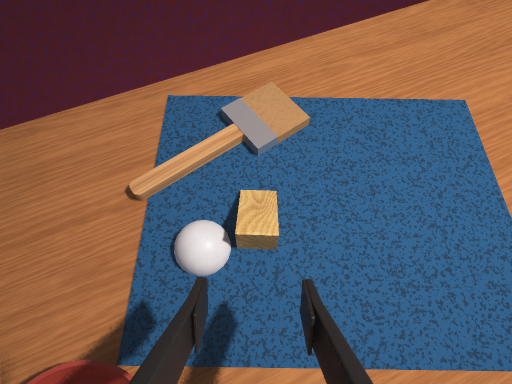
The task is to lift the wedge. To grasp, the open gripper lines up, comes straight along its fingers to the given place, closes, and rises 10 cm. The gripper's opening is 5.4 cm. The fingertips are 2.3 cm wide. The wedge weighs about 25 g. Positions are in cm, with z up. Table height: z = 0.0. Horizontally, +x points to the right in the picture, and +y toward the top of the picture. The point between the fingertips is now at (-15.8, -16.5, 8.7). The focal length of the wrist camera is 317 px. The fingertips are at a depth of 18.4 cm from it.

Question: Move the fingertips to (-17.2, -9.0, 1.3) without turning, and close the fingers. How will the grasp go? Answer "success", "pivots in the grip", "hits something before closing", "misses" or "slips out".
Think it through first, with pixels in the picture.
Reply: Open fingertips: (208, 222) and (268, 223)
Their height above the table: 1.3 cm
Way in: a finger hits the wedge at (271, 235).
Answer: hits something before closing
